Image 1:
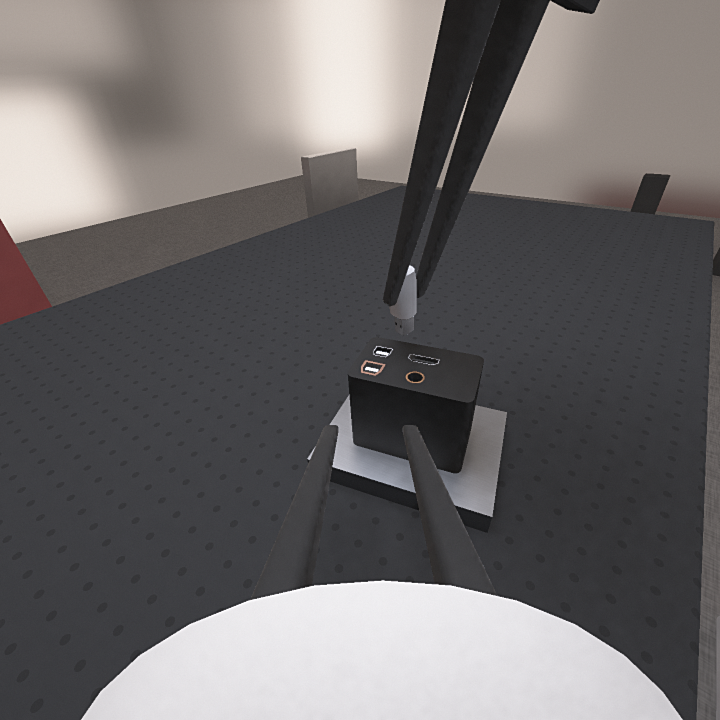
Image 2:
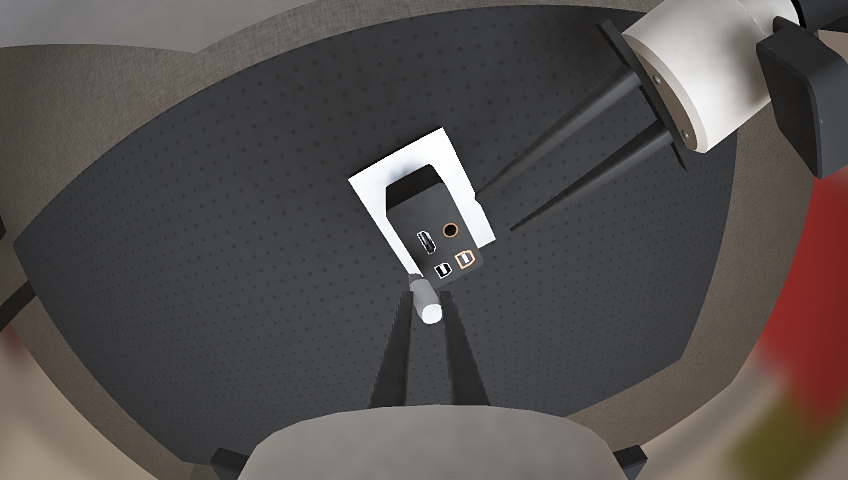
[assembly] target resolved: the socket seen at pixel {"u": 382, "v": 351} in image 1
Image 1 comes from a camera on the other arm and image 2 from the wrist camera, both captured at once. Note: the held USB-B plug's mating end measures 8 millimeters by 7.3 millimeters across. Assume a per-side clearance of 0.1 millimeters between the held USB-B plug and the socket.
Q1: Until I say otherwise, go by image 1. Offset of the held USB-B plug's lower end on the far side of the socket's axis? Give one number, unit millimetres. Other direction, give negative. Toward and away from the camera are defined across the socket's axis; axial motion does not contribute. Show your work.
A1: Image 1: tip at (403, 330), socket at (382, 351)
Image 2: tip at (414, 279), socket at (443, 269)
Let g be the gap along the axis, d the offset away from image 1's camera, and s the offset to the right in image 1
s ≈ 11.2 mm
In image 1 it looks 11.3 mm out along the axis: 0.82 g + 0.57 d - 0.02 s = 11.3
In image 2 it looks -17.8 mm across the axis (right is positive): -0.88 d - 0.47 s = -17.8
Solving: g = 4.2 mm, d = 14.2 mm
Answer: 14.2
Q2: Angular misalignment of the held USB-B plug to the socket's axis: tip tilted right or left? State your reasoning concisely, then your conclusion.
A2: Tip at (403, 330)
20 mm back along its center line: (402, 299)
If it were straight, that would be at (404, 296)
The difference has a component of 2.1 px left
At about 2.0 px/mm, that's 2.1 / 2.0 = 1.0 mm
Its tail end leans asin(1.0 / 20) = 3° that way, so its tip points right
Answer: Right
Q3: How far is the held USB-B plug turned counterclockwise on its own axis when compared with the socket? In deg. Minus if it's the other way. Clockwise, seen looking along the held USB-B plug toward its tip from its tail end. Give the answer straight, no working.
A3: -28
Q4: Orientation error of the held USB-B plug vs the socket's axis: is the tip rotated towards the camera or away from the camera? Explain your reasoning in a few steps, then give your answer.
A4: Tip at (403, 330)
20 mm back along its center line: (402, 299)
If it were straight, that would be at (404, 296)
The difference has a component of 2.7 px towards the camera
At about 0.9 px/mm, that's 2.7 / 0.9 = 3.0 mm
Its tail end leans asin(3.0 / 20) = 9° that way, so its tip points away from the camera
Answer: Away
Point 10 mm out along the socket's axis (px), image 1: (382, 335)
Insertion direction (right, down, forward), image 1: [0.03, 0.81, 0.59]
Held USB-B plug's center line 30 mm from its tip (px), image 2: (428, 306)
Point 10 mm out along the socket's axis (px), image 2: (446, 278)
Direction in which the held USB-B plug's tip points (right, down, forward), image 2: [-0.26, -0.36, 0.90]
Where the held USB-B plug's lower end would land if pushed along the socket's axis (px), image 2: (414, 275)
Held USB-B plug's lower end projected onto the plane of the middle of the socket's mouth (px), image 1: (403, 337)
